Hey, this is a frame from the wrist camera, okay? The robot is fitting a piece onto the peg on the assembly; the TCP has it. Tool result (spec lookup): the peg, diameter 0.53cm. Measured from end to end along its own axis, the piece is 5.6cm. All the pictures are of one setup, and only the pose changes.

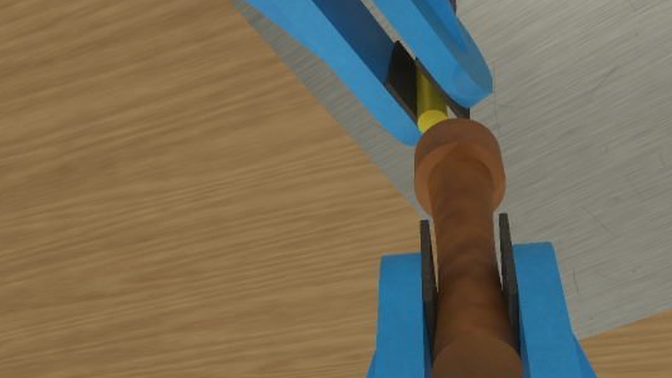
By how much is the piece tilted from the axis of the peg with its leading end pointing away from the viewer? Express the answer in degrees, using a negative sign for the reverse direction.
10
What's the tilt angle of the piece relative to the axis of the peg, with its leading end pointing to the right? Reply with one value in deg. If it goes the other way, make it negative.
0
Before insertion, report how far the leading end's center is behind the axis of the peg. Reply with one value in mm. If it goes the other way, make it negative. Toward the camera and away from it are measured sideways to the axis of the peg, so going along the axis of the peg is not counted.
0.0
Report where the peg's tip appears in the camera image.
[433, 123]
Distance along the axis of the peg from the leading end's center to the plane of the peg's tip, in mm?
10.6 mm

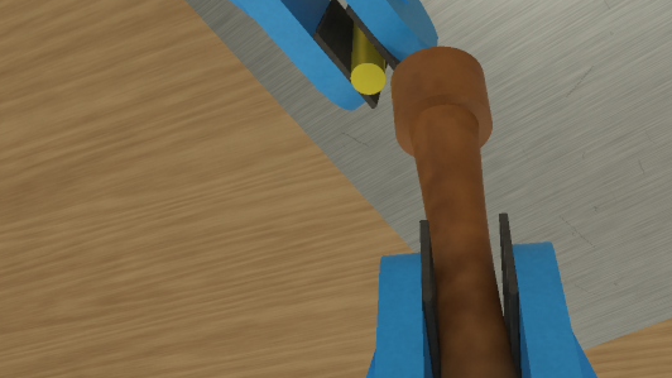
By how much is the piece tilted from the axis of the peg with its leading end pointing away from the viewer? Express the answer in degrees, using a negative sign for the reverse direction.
-16
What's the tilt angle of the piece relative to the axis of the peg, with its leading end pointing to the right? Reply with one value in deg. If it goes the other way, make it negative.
-3
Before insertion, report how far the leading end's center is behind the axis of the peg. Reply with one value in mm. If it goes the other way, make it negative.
-1.4
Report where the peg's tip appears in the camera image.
[368, 79]
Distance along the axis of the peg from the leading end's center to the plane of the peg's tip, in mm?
3.7 mm

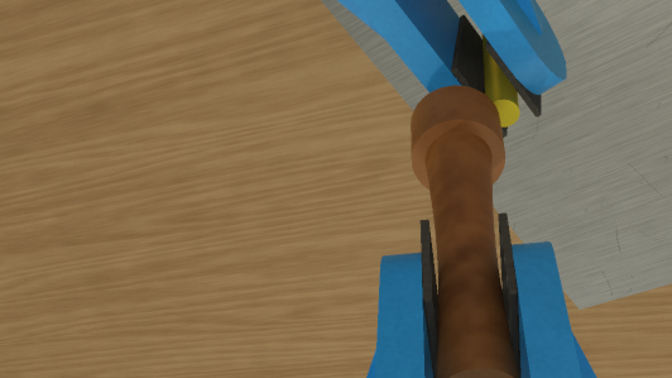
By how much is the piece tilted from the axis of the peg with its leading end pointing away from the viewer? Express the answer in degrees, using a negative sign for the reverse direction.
4
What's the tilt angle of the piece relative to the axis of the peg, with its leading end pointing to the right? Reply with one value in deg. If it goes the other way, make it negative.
-2
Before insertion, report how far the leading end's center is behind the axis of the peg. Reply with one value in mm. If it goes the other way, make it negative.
1.1
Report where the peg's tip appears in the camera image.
[502, 113]
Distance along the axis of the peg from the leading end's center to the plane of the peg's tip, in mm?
0.7 mm

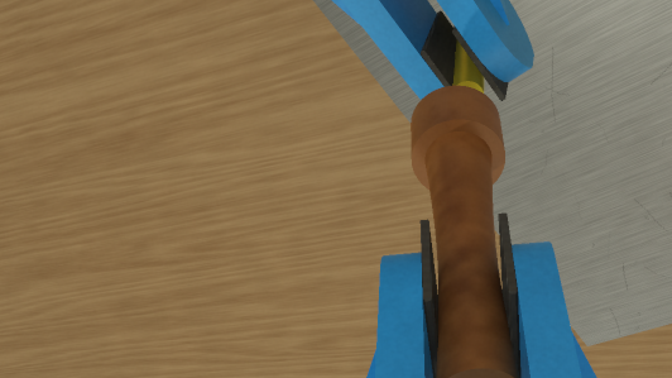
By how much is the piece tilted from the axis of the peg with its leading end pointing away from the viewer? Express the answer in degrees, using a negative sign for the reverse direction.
1
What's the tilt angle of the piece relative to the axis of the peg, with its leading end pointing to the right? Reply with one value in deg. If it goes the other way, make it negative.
-5
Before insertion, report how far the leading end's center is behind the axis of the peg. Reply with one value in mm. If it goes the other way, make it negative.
-1.2
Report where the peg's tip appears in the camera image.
[468, 95]
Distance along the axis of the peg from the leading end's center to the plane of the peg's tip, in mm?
10.6 mm

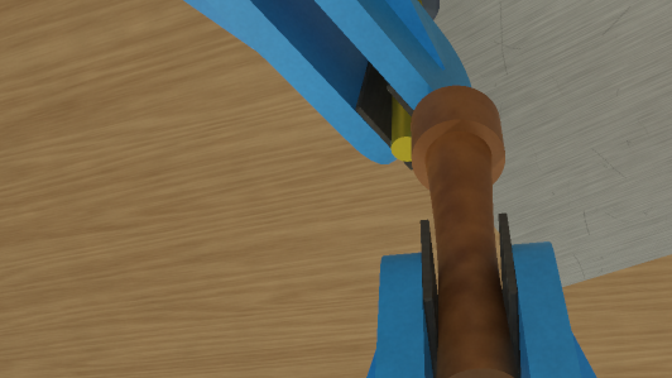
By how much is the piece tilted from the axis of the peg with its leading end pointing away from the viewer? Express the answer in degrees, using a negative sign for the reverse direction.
7
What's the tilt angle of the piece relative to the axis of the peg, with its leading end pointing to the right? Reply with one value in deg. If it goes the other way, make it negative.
-1
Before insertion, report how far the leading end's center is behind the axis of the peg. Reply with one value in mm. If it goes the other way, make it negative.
-6.6
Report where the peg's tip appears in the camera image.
[407, 149]
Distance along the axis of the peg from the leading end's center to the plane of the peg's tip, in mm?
1.8 mm

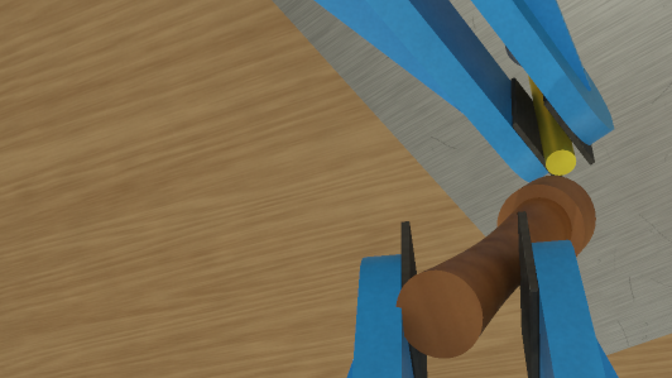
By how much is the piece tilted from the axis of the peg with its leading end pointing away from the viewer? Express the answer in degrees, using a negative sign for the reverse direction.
32
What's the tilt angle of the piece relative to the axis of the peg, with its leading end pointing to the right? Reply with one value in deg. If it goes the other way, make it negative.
14
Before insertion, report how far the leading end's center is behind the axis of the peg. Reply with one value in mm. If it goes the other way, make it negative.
2.2
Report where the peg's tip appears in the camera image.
[561, 162]
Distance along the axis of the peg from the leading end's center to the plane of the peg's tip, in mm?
11.3 mm

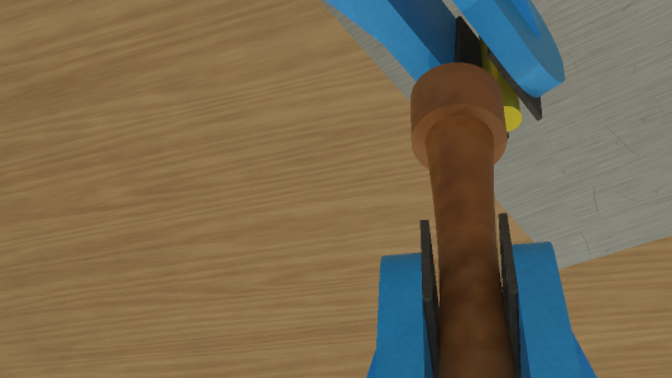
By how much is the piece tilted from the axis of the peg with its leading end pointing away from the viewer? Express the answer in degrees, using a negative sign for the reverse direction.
0
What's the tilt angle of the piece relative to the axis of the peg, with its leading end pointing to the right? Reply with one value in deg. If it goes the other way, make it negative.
1
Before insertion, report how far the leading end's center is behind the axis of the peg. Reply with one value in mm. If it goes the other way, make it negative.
-6.6
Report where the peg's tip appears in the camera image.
[505, 119]
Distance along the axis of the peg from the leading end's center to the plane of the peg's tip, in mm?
1.8 mm

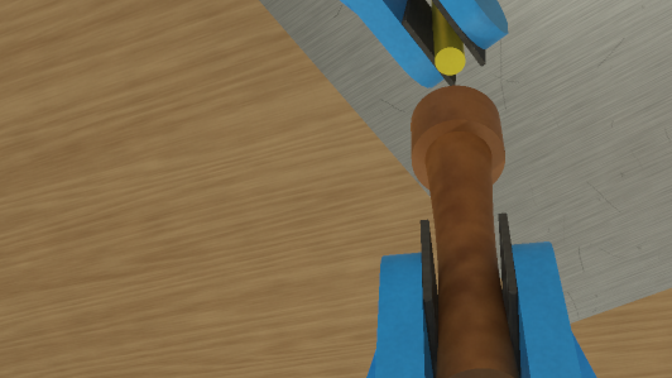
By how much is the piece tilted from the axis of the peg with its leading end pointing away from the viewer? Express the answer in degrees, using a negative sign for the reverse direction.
0
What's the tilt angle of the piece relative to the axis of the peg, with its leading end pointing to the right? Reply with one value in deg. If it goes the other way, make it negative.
0
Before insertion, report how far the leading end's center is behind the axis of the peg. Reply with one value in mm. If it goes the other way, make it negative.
0.0
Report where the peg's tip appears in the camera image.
[450, 61]
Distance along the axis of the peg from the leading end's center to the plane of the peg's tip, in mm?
19.6 mm
